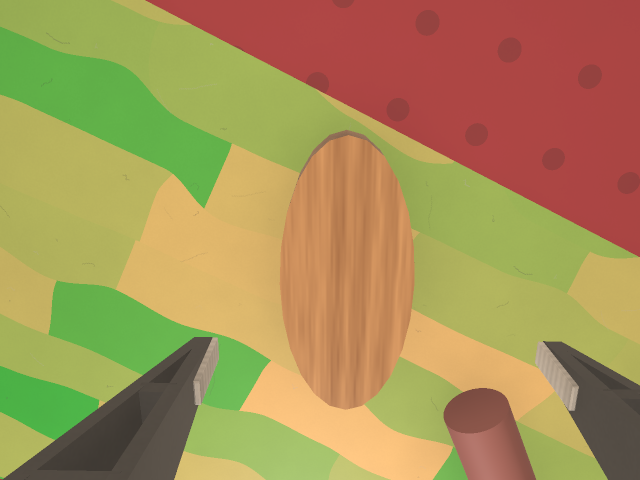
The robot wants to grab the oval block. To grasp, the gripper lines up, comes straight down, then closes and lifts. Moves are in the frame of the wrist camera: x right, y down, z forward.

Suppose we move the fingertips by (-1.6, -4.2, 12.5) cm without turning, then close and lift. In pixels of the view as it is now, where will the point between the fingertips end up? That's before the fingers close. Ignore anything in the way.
(310, 194)

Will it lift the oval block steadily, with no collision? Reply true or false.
false

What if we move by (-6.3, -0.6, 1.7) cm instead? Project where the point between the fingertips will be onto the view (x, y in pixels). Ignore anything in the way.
(98, 310)

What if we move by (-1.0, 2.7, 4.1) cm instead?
(324, 416)

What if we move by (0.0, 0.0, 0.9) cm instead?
(372, 341)

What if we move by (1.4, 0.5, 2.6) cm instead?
(420, 348)
